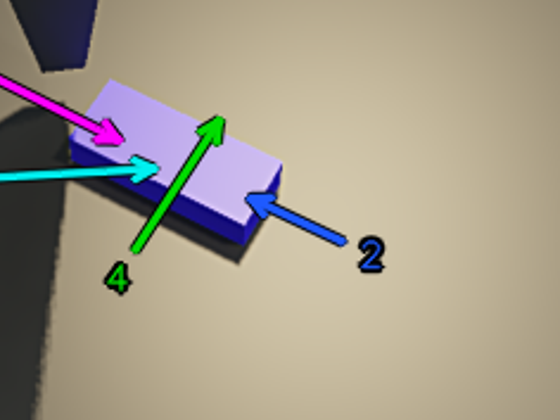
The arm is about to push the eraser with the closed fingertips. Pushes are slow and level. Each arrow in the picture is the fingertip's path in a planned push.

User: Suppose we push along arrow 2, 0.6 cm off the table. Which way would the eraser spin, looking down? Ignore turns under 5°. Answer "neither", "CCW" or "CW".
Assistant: neither
